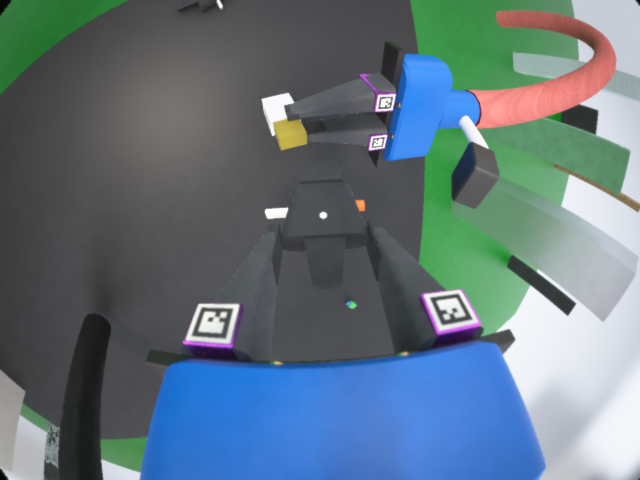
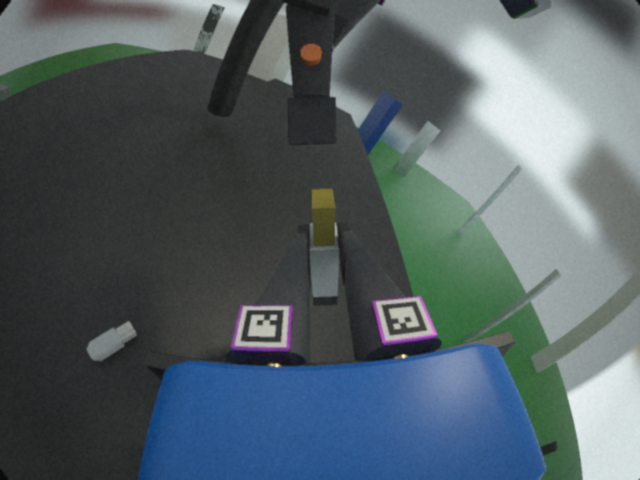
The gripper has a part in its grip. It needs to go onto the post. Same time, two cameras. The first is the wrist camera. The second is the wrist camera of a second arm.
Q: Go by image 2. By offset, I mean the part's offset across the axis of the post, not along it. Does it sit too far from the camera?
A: No.
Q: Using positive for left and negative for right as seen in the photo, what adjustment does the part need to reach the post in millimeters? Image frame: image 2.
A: -4.2 mm
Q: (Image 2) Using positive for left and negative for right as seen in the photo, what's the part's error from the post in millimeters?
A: +4.2 mm
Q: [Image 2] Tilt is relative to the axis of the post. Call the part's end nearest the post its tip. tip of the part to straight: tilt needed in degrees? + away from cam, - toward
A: +17°
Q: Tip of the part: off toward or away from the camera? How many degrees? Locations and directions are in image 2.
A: Toward, 17°
